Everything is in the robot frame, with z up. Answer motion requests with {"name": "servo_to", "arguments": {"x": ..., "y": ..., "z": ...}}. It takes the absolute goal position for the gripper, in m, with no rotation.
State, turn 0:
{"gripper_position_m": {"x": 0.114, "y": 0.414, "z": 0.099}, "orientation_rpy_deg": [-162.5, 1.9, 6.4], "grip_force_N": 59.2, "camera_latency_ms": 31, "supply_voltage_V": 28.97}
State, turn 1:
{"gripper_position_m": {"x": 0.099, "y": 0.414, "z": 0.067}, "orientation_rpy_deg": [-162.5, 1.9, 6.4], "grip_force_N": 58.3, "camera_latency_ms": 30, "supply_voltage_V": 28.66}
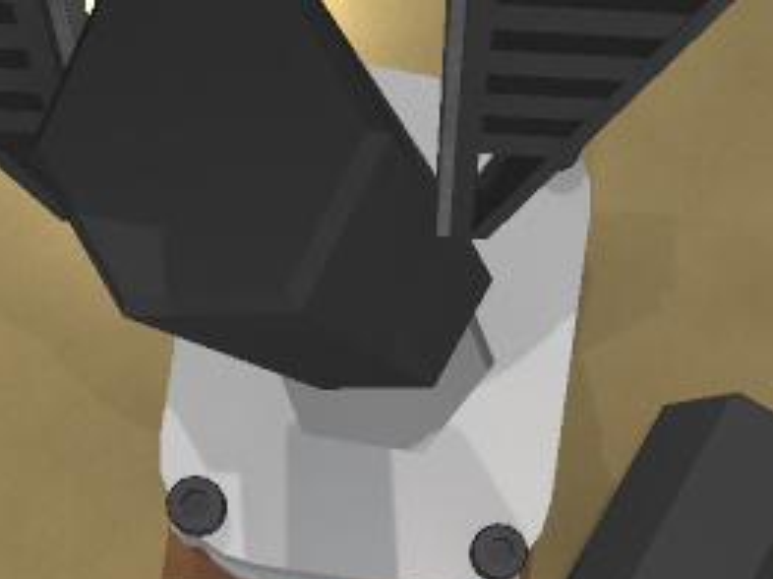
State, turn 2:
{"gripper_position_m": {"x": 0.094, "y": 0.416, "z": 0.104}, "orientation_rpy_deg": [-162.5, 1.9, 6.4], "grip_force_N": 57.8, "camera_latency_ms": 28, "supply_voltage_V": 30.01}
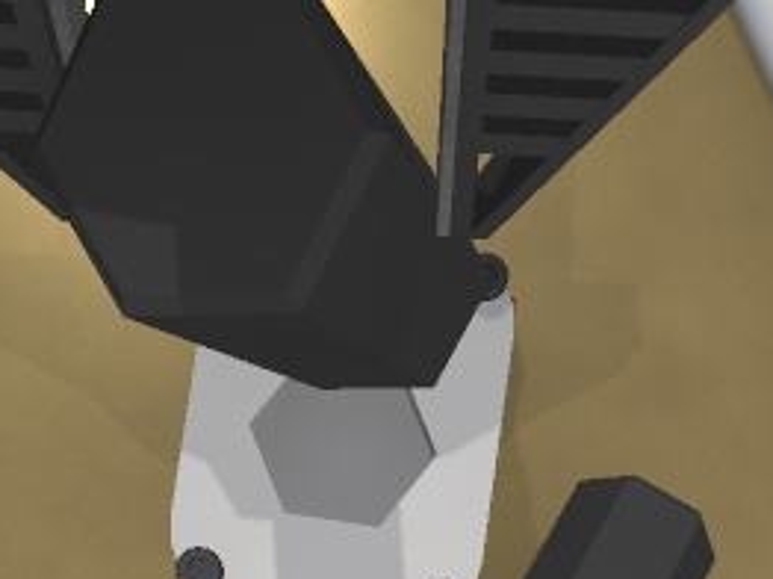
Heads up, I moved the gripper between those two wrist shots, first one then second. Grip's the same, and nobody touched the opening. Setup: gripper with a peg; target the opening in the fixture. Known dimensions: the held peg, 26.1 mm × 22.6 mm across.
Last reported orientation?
[-162.5, 1.9, 6.4]
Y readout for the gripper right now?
0.416
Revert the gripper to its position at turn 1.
{"name": "servo_to", "arguments": {"x": 0.099, "y": 0.414, "z": 0.067}}
